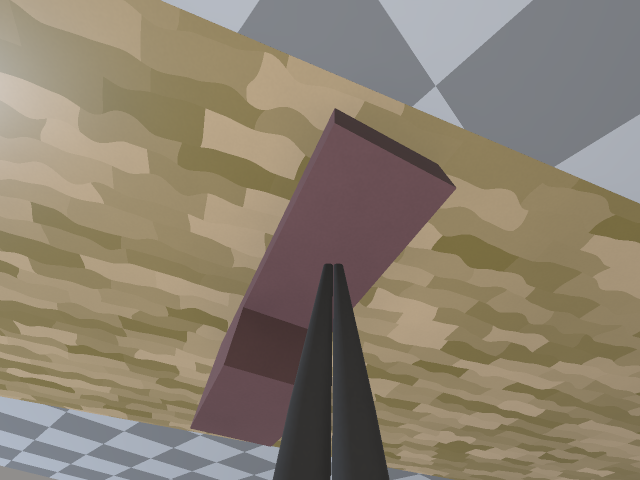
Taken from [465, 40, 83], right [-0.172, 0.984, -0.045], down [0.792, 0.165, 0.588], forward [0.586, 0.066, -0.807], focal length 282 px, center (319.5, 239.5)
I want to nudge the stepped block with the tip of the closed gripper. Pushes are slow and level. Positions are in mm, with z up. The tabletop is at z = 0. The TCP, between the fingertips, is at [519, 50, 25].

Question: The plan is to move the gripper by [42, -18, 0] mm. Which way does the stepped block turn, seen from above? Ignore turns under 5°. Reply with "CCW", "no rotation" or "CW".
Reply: no rotation

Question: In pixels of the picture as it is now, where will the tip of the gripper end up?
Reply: [260, 349]
